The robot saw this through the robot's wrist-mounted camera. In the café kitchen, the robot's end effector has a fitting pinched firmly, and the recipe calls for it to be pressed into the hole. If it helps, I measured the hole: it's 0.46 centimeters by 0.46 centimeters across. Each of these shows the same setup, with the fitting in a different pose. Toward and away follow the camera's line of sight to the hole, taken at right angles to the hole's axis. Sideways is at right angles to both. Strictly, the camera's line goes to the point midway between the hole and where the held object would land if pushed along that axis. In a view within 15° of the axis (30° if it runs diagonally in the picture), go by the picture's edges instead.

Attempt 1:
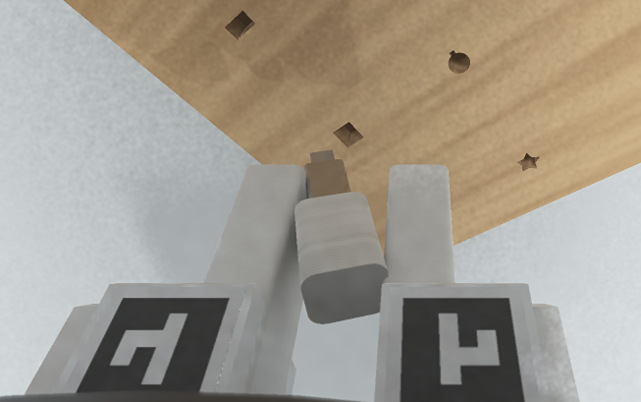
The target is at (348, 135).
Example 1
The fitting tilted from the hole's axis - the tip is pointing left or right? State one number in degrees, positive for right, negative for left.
-13.4
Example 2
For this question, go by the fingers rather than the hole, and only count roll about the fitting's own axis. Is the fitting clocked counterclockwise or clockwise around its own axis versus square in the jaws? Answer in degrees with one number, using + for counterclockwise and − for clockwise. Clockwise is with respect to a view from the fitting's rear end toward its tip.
0.6
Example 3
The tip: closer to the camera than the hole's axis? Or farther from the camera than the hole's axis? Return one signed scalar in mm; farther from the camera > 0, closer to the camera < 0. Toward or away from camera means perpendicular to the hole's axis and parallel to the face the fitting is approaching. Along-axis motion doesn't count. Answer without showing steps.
-2.4
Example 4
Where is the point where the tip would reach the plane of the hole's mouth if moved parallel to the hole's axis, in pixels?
(334, 120)
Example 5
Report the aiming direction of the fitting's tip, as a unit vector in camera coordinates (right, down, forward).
[-0.25, -0.63, 0.74]
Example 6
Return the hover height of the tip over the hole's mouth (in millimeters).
12.7

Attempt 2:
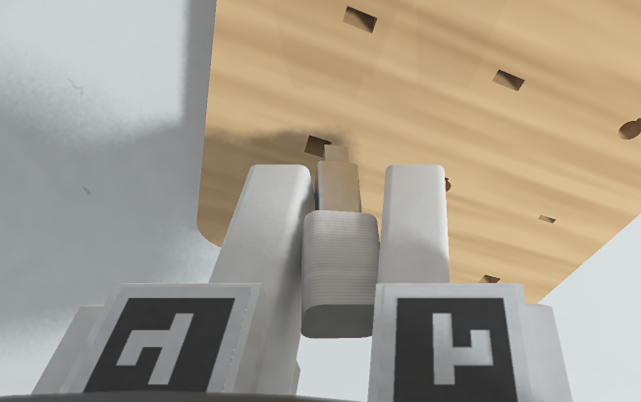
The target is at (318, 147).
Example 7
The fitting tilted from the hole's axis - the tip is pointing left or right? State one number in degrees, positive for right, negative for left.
-9.3
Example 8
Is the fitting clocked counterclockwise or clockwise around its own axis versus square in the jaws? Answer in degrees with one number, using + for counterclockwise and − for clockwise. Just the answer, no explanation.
-15.6
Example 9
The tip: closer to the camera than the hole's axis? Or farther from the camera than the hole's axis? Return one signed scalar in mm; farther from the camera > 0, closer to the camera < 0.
-6.2
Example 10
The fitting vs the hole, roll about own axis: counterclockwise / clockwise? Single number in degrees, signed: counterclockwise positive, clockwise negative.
7.7
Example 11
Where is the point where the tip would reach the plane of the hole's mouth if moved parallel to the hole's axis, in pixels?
(339, 126)
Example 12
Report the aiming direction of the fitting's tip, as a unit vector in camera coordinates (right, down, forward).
[-0.15, -0.78, 0.61]
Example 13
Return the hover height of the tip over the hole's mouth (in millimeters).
8.0

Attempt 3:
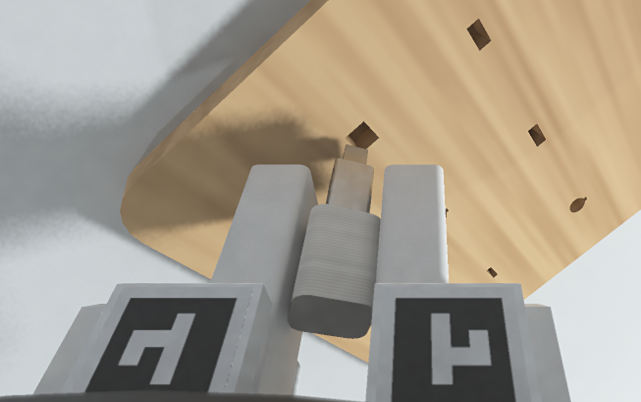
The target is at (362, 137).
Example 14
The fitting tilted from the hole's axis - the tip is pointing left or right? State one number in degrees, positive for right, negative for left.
22.9
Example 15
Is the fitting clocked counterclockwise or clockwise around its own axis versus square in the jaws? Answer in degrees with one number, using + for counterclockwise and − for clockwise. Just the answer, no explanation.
-18.2
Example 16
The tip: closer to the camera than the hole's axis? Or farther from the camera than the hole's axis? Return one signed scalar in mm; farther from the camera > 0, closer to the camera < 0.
0.8
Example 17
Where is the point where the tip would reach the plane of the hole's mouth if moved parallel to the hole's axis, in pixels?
(351, 148)
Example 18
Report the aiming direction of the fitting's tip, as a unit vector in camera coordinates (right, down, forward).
[0.00, -0.75, 0.66]
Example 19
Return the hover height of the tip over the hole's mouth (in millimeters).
2.7

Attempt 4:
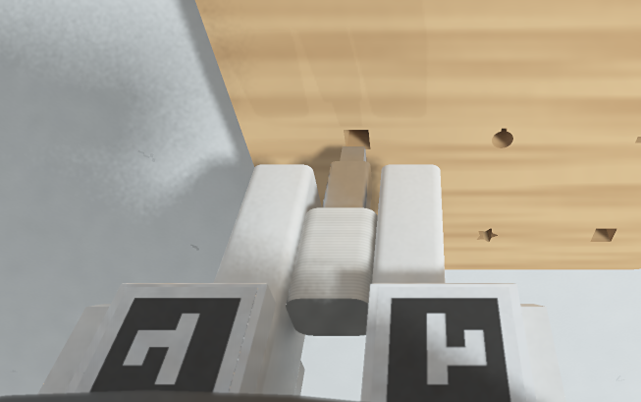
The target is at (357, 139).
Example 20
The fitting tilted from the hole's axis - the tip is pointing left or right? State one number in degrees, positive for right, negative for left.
0.0
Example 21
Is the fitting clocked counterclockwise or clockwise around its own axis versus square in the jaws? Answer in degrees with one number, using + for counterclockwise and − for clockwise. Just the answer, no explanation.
0.0
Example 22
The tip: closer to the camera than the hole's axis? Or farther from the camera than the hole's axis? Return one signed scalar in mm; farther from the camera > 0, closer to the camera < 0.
0.0
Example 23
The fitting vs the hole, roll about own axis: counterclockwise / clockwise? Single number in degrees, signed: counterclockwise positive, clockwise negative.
0.0
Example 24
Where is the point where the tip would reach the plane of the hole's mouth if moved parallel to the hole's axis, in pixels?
(357, 139)
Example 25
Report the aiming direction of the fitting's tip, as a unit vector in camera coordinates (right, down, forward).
[0.00, -0.75, 0.66]
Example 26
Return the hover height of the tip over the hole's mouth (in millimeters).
4.4

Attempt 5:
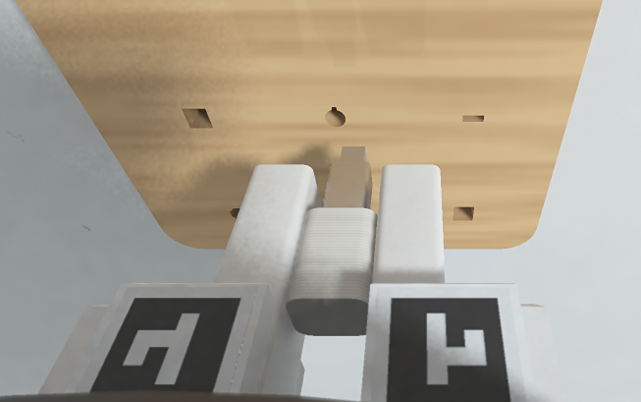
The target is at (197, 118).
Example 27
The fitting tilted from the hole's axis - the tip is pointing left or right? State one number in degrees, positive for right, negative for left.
0.0
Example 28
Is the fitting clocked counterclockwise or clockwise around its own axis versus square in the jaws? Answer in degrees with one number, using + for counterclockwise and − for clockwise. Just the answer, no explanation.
0.0
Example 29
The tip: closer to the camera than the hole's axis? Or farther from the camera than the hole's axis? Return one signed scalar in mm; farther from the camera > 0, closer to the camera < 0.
-14.8
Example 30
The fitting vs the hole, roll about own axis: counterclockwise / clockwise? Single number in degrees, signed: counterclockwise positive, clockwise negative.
0.0
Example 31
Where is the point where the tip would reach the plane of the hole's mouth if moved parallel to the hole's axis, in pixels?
(360, 118)
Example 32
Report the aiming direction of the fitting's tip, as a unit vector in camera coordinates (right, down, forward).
[0.00, -0.75, 0.66]
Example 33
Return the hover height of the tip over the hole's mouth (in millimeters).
11.2

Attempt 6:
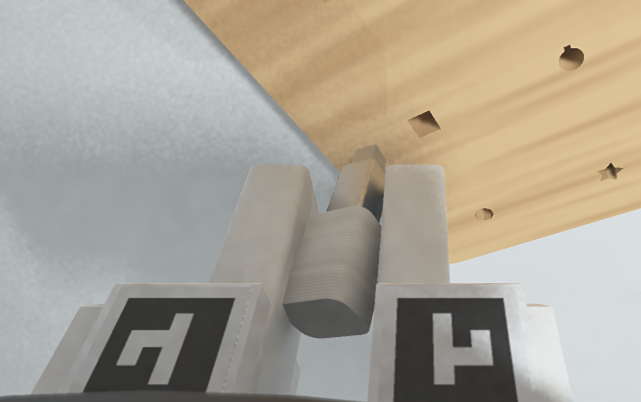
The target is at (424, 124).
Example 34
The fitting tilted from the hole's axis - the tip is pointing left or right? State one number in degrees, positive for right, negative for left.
5.1
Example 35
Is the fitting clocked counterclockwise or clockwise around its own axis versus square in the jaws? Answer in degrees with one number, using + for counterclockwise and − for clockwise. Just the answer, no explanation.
24.2
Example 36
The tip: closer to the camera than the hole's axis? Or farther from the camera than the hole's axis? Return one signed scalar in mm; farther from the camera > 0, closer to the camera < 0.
3.4
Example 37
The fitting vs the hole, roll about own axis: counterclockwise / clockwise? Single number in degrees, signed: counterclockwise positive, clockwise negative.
-5.3
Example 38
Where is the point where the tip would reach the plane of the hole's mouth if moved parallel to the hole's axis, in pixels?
(375, 133)
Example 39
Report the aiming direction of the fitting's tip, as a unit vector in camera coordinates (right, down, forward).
[0.13, -0.76, 0.63]
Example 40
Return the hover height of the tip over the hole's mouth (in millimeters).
6.0

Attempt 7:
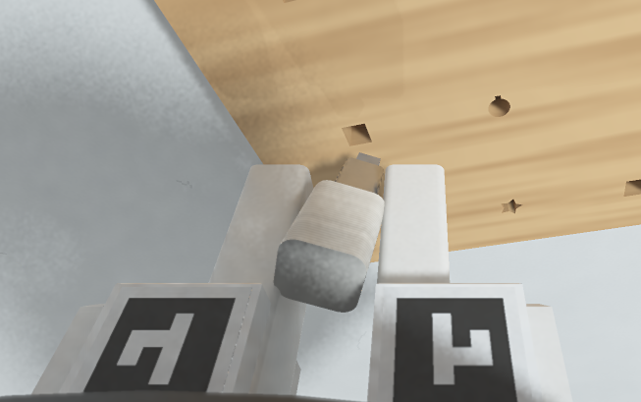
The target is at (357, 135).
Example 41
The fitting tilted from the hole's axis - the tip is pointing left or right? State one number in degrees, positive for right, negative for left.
8.4
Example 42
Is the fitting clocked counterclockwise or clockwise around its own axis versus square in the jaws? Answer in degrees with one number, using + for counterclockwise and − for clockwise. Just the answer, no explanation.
-15.8
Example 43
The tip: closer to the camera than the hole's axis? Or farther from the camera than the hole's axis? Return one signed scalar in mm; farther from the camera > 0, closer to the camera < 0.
1.1
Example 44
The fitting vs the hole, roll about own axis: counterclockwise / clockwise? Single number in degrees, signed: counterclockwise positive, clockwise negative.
-28.0
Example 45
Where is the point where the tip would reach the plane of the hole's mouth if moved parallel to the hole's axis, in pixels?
(370, 141)
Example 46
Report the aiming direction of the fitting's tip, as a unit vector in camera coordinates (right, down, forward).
[0.09, -0.53, 0.84]
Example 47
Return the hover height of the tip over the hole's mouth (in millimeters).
6.6

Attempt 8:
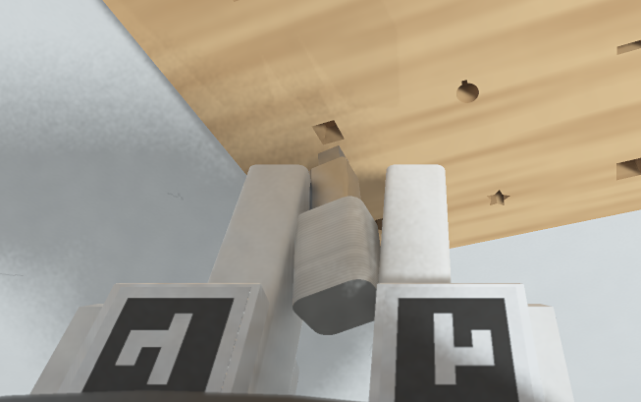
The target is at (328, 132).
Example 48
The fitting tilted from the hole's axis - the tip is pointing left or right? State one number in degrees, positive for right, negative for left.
-8.1
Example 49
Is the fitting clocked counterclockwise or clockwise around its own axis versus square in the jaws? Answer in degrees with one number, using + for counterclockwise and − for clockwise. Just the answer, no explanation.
19.4
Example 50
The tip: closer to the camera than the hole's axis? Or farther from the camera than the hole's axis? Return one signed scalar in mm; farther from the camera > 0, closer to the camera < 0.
0.0
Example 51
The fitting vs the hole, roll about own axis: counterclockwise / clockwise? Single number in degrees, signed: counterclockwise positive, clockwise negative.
0.8
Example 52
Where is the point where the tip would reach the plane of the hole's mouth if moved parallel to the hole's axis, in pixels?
(337, 135)
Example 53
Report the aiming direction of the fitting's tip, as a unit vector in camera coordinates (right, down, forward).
[-0.17, -0.70, 0.70]
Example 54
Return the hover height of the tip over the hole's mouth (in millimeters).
6.4
